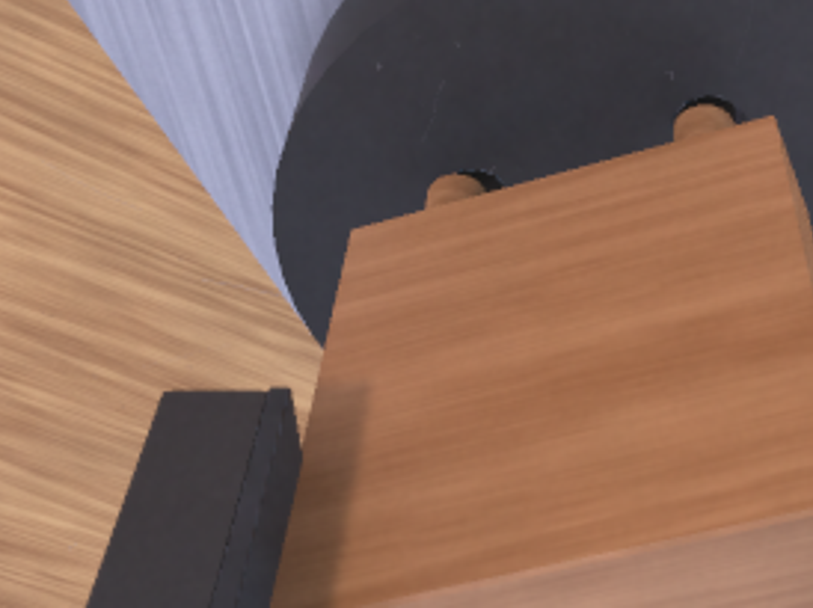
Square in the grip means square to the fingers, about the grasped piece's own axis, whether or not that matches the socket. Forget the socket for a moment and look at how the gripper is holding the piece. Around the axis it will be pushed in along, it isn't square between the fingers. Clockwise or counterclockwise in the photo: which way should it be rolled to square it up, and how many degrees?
clockwise, 20 degrees
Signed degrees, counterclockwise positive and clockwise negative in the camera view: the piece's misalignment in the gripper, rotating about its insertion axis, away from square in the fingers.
20°
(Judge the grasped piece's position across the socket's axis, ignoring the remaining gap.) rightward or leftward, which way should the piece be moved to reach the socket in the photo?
rightward
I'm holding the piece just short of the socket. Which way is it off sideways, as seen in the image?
Left.
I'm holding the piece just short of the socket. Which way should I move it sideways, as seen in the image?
Right.
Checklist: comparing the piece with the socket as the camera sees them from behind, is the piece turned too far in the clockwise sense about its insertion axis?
Yes
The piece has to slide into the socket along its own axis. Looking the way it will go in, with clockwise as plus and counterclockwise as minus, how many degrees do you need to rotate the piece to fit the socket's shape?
-2°
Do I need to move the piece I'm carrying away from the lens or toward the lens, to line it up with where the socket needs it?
I need to move it away from the lens.
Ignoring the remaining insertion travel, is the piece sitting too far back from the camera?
No.
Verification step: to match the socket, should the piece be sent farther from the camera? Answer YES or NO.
YES
